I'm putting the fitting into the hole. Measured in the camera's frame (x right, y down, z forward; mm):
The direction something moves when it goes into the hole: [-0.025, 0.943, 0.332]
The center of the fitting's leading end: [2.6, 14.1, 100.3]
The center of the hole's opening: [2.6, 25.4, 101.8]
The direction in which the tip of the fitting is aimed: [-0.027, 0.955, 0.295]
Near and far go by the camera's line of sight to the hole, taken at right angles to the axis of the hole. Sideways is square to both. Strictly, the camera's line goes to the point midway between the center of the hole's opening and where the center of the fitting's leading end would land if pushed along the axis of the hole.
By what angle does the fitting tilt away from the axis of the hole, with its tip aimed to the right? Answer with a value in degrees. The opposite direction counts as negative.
0
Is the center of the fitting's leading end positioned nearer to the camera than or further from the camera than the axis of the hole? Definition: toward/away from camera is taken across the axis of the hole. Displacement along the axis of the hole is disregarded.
Further
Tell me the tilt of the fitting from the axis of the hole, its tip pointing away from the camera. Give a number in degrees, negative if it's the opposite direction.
-2
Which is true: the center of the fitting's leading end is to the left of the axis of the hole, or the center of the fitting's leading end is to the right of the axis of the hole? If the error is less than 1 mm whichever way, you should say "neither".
neither
